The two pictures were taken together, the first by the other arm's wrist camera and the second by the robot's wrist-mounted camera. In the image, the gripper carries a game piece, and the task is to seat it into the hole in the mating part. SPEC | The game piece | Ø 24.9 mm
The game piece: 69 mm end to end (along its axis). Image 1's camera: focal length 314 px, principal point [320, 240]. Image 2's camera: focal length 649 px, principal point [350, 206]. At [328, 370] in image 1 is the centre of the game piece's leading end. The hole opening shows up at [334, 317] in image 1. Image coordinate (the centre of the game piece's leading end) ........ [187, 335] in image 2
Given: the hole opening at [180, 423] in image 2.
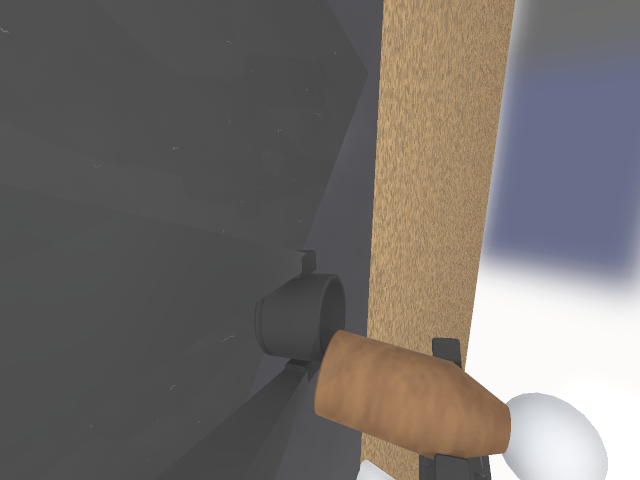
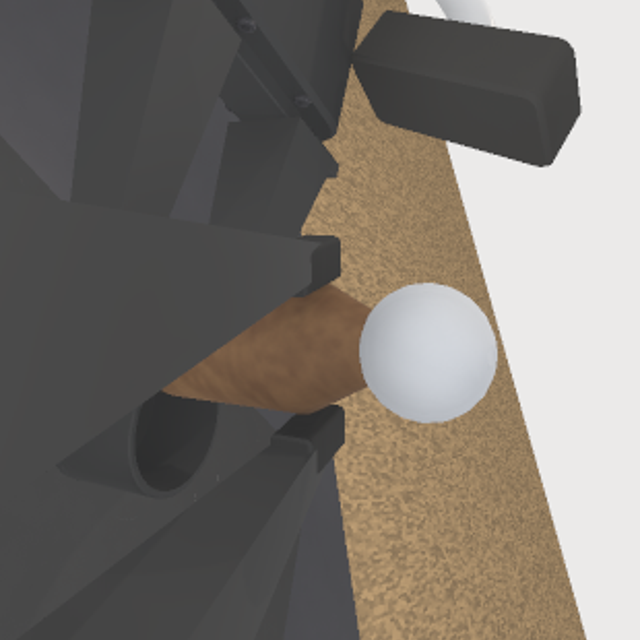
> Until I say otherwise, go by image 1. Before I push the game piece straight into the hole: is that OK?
No. Tilt the game piece's rear end 9.6° toward the top of the picture and 5.5° to the near side, pivoting on its leading end. Move the game piece 16.5 mm toward the top of the picture and 10.8 mm to the far side. Then slide it straight in.
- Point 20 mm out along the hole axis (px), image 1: [391, 322]
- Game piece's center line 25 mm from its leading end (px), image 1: [412, 397]
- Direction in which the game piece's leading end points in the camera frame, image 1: [-0.93, -0.18, 0.31]
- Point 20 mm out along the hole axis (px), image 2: [258, 436]
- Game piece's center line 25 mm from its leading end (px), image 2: [276, 341]
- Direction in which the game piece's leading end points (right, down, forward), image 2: [-0.83, 0.07, 0.56]
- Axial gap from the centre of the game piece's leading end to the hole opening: 3.2 mm
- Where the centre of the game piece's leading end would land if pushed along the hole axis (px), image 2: [175, 334]
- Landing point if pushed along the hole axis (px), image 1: [318, 368]

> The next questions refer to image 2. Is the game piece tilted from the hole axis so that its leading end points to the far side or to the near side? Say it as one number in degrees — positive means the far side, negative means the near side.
11.0

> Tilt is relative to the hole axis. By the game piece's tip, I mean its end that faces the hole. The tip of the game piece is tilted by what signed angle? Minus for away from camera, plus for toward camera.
-11.0°
